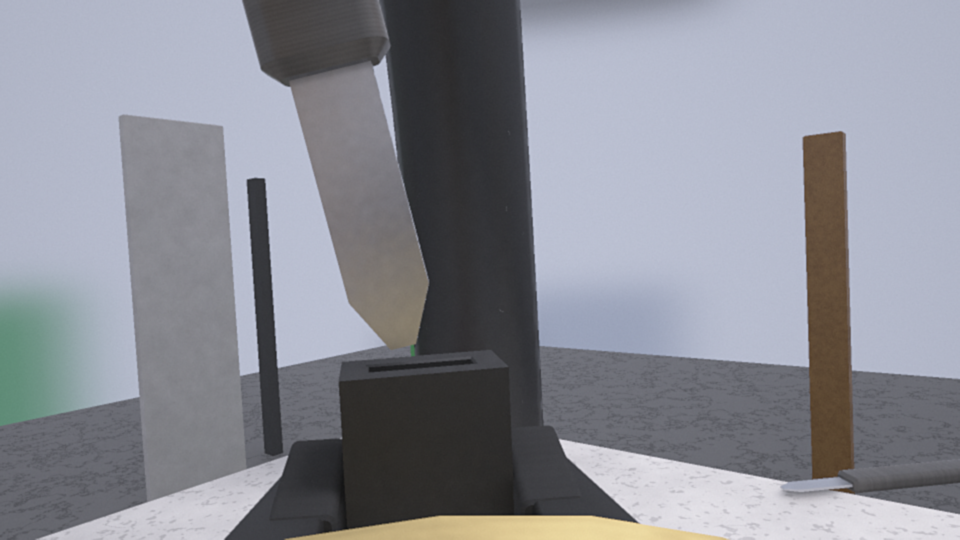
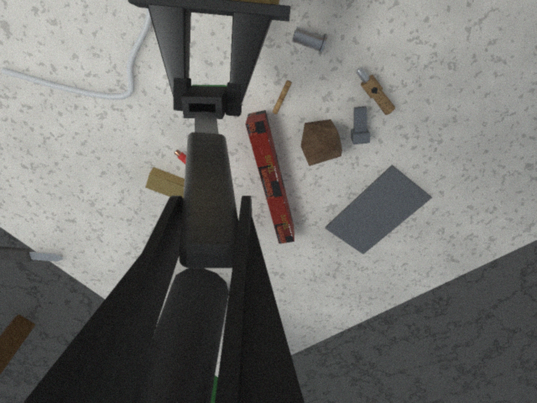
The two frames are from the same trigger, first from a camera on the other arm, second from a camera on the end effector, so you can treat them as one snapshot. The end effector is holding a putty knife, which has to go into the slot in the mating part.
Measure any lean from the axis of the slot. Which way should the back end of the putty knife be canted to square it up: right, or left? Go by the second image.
It should be canted left.

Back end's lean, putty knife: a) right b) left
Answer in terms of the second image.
a

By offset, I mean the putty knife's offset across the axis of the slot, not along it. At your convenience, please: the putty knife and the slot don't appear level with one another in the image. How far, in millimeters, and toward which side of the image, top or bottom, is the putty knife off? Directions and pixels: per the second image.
Toward the bottom, 2 mm

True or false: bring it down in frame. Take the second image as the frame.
False

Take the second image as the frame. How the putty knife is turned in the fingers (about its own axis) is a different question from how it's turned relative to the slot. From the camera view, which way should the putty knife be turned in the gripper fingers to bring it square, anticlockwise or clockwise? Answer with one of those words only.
anticlockwise

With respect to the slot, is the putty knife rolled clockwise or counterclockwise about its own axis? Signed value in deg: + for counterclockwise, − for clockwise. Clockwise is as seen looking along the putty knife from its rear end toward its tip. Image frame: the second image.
-8.1

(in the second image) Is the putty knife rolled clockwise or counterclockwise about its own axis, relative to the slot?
Clockwise

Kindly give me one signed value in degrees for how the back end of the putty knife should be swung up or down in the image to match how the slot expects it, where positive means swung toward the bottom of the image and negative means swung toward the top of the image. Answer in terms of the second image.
-1.9°

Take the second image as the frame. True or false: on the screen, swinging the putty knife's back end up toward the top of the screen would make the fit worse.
False

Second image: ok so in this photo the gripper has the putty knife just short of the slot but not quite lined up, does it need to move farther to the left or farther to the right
farther to the left

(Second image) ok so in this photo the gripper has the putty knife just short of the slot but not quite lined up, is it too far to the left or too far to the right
too far to the right
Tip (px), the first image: (403, 346)
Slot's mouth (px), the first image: (421, 364)
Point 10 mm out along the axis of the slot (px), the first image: (417, 294)
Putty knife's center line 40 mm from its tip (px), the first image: (330, 70)
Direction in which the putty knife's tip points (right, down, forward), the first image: [0.24, 0.97, 0.07]
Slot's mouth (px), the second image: (202, 108)
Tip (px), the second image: (205, 112)
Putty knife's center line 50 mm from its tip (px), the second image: (207, 149)
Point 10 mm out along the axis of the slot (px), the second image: (198, 113)
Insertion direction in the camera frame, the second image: [0.04, -0.51, 0.86]
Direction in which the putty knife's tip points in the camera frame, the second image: [-0.16, -0.53, 0.83]
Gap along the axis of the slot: 2 mm
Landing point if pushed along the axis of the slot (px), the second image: (206, 111)
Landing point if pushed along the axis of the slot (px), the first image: (404, 363)

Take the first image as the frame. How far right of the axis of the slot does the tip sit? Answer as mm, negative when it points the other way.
-2
